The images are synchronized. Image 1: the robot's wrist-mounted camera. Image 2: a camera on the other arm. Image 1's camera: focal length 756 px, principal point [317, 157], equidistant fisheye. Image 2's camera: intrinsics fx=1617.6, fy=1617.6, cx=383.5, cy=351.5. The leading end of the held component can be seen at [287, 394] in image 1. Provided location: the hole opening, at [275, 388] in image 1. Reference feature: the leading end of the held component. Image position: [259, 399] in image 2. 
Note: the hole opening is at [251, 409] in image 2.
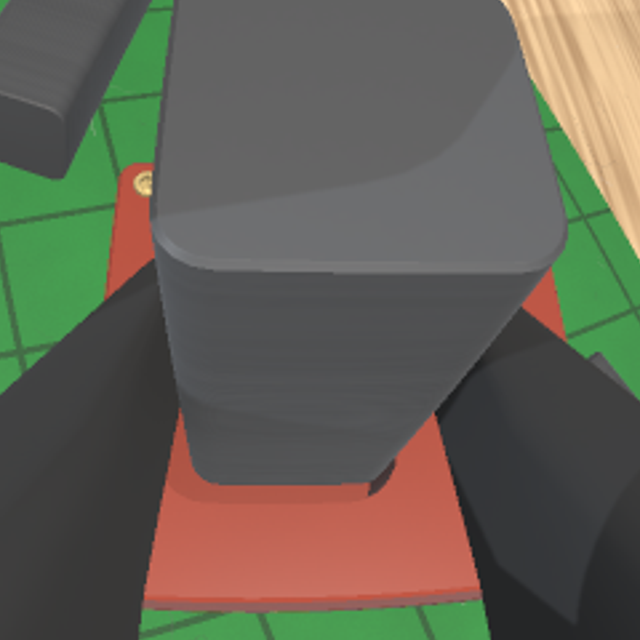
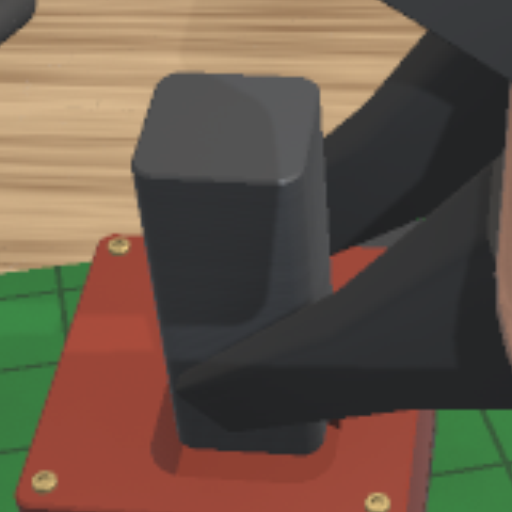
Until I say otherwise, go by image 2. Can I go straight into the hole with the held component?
Yes. It's lined up and straight, so guide it straight in.
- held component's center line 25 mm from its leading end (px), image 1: [302, 331]
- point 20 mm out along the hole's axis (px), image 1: [285, 340]
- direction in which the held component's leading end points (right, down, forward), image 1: [-0.11, 0.59, 0.80]
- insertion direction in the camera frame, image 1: [-0.11, 0.59, 0.80]
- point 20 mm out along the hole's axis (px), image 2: [243, 339]
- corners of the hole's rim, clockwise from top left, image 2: [178, 339], [352, 349], [331, 486], [142, 474]
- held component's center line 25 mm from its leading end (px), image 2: [248, 310]
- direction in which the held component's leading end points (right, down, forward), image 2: [0.02, 0.69, 0.72]
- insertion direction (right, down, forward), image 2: [0.02, 0.69, 0.72]
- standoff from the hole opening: 1.3 mm
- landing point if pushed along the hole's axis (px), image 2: [259, 403]
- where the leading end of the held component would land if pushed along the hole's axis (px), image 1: [286, 396]

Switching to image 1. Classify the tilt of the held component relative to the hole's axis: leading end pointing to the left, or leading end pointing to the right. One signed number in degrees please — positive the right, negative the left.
0

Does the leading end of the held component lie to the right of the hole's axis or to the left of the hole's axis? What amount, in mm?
right, 2.0 mm

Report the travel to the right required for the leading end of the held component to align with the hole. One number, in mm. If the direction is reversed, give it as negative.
-2.0
